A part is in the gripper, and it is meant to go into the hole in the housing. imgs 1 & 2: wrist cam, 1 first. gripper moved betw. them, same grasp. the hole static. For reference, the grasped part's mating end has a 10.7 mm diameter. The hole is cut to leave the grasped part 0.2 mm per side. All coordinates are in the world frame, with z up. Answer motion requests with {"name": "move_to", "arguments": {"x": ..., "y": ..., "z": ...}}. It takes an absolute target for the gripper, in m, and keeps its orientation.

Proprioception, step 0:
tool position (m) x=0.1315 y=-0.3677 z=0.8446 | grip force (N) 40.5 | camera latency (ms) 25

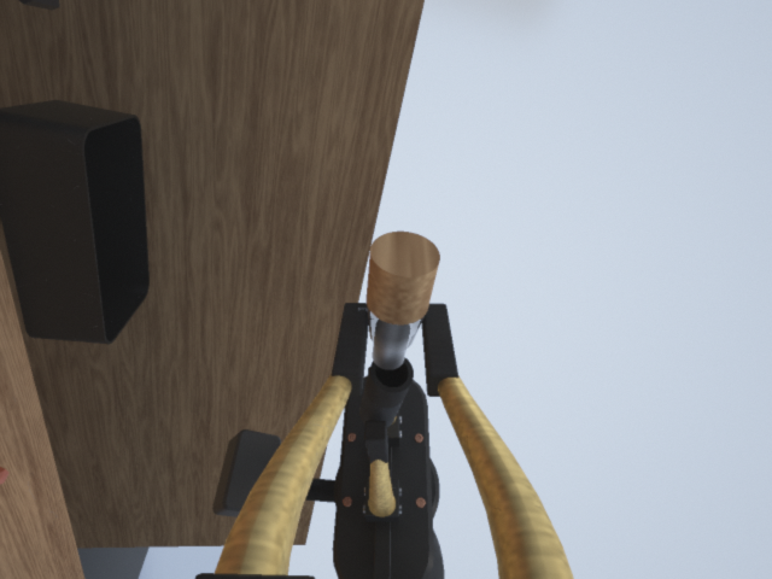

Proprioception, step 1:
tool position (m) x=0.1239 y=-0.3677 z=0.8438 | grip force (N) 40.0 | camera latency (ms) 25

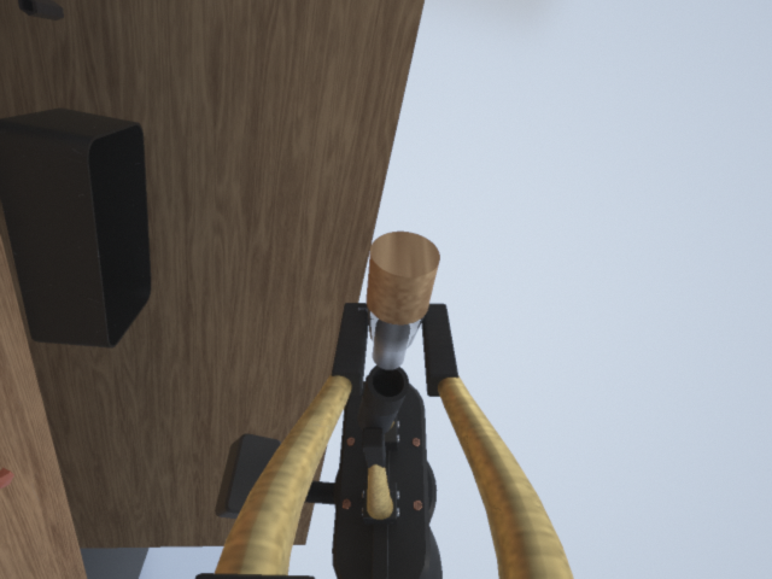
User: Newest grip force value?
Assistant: 40.0 N

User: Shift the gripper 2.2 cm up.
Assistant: {"name": "move_to", "arguments": {"x": 0.1239, "y": -0.3677, "z": 0.8658}}
